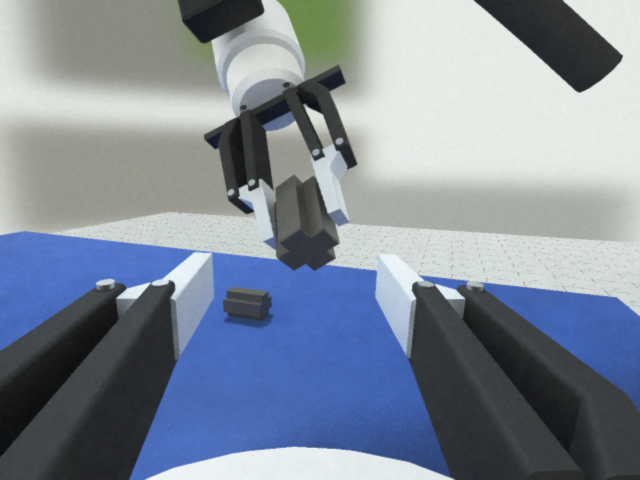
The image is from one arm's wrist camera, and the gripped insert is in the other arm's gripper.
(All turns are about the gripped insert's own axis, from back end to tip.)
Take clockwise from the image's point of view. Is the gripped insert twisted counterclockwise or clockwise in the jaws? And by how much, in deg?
counterclockwise, 12 deg
